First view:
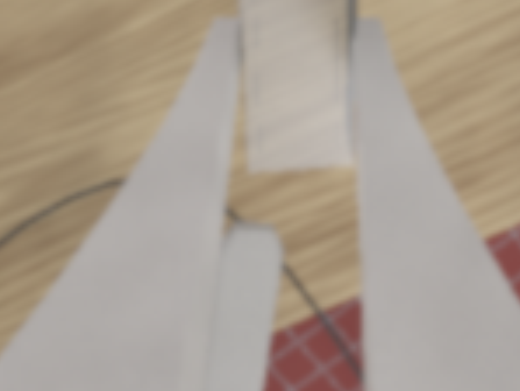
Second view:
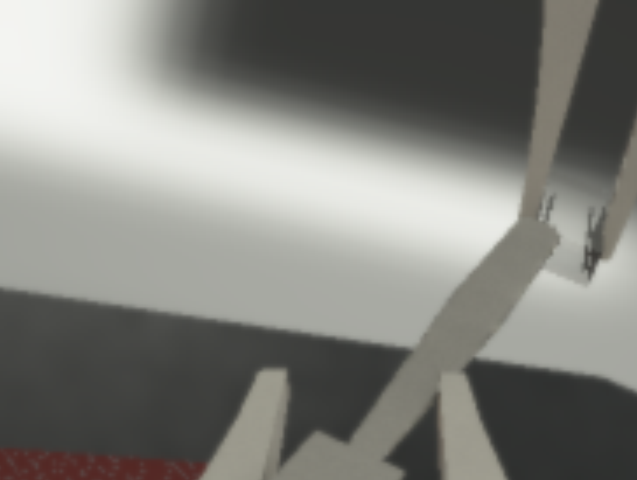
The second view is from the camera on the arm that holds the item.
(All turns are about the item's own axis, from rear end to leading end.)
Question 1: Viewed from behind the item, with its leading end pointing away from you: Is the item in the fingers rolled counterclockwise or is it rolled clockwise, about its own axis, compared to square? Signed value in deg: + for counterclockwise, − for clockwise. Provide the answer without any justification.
-18
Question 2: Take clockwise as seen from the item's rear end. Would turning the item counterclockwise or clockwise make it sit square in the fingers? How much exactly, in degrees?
counterclockwise, 18°
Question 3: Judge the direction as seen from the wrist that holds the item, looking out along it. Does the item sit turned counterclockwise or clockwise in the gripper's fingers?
clockwise
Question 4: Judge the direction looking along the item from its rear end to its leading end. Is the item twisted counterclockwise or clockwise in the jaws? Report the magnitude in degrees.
clockwise, 18°
